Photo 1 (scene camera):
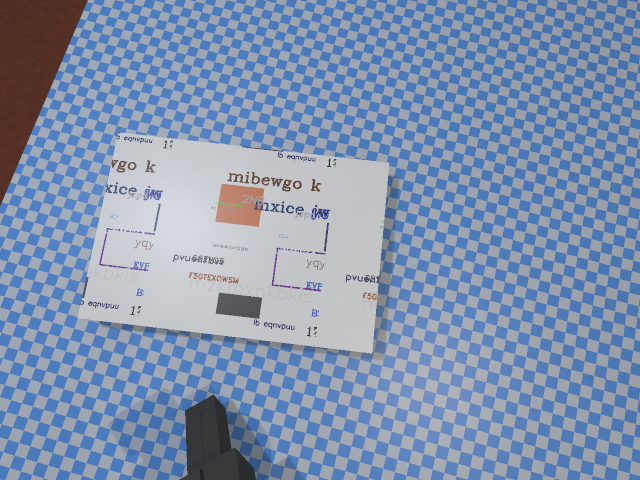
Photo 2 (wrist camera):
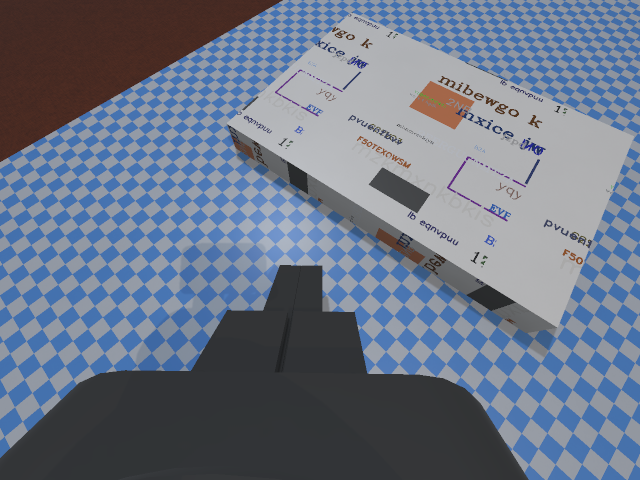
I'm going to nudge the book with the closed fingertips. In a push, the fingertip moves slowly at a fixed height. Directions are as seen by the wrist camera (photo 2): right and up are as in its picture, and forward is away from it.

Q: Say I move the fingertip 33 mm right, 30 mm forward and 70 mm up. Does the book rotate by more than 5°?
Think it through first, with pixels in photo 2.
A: The push goes from (301, 280) to (355, 163).
In photo 2, it goes mostly up.
The center of mass is at (422, 142). Projected to the push's height, it's at (424, 137).
The push's line passes left of the center of mass.
Pushing up, left of the center of mass, turns it clockwise.
Answer: Yes.
